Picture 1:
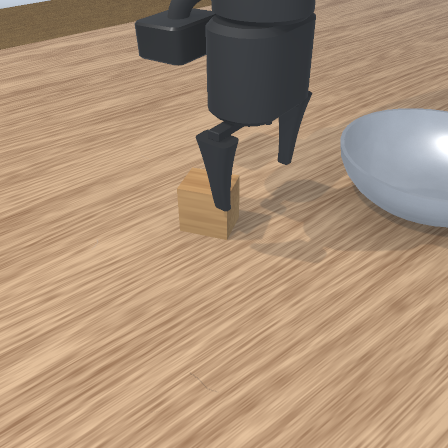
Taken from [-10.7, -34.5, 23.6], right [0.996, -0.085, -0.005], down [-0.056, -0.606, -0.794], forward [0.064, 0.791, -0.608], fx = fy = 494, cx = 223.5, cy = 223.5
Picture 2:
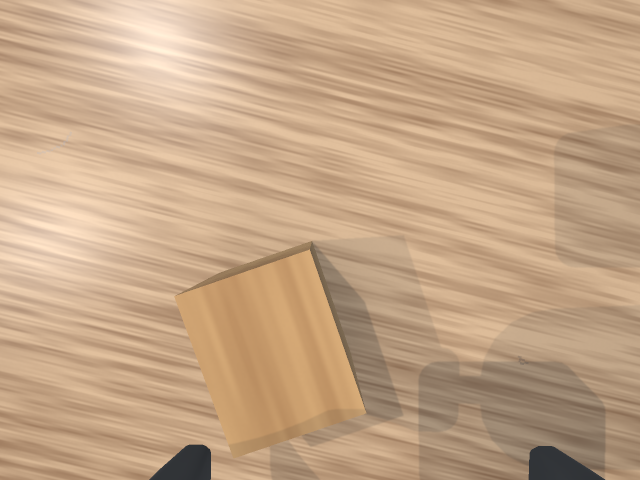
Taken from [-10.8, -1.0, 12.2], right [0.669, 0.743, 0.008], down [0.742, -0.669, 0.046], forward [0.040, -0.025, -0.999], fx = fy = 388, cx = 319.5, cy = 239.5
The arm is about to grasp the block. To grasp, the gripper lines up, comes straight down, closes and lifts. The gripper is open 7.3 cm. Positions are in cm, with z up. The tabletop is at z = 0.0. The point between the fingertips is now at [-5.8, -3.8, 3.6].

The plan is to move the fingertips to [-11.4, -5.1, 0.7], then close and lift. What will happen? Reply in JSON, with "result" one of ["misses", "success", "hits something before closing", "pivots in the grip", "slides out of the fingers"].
{"result": "hits something before closing"}
